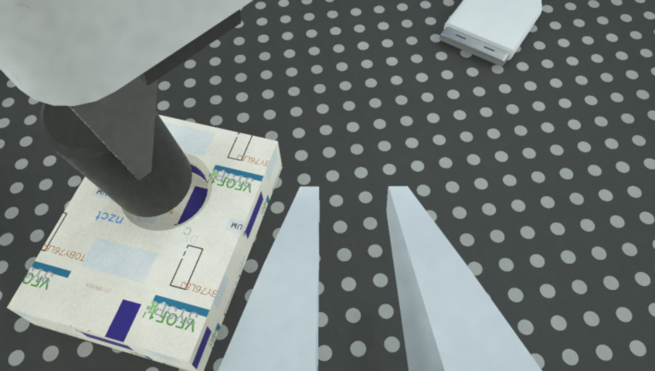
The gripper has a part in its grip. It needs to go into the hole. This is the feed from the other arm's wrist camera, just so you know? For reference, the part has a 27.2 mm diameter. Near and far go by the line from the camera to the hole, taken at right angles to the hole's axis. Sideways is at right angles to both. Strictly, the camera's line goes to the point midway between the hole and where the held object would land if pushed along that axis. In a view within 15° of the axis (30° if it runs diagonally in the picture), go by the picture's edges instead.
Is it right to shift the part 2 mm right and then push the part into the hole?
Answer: Not yet. Swing the part's tail end 5.6° right and 7.9° to the far side, pivoting on its tip. Then make that move, and slide it straight in.
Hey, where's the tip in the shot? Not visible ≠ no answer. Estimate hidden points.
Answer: (154, 181)
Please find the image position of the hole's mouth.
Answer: (166, 189)
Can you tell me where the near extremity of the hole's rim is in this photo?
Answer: (183, 219)
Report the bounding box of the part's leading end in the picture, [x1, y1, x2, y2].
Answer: [120, 150, 187, 213]
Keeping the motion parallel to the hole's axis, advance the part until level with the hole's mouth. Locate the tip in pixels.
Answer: (160, 192)
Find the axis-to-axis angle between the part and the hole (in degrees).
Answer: 9.7°
